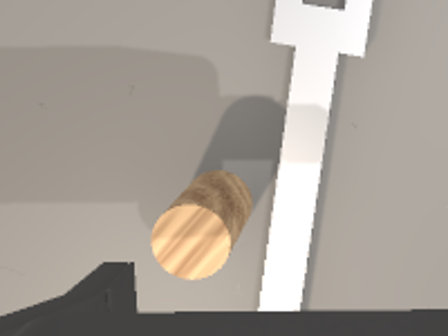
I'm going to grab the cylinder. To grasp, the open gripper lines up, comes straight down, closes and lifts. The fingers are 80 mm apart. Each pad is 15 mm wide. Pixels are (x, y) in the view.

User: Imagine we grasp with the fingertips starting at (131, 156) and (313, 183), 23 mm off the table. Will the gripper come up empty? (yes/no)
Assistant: yes
